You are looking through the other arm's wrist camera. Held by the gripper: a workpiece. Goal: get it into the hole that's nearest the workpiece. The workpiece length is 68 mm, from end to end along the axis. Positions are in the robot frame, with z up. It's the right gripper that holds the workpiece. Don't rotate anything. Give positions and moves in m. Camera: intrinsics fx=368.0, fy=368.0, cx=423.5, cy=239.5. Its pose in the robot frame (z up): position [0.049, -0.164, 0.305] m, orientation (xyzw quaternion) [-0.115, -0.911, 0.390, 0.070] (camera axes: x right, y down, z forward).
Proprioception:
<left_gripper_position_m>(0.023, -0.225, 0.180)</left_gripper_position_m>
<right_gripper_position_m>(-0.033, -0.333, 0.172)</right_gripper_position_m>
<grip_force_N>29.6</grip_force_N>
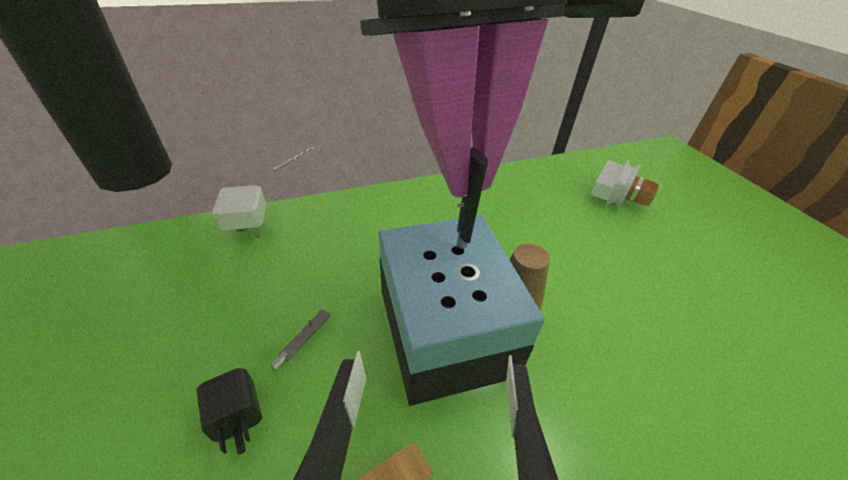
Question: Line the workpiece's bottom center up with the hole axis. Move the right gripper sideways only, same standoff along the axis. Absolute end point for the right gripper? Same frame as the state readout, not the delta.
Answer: (-0.031, -0.333, 0.172)
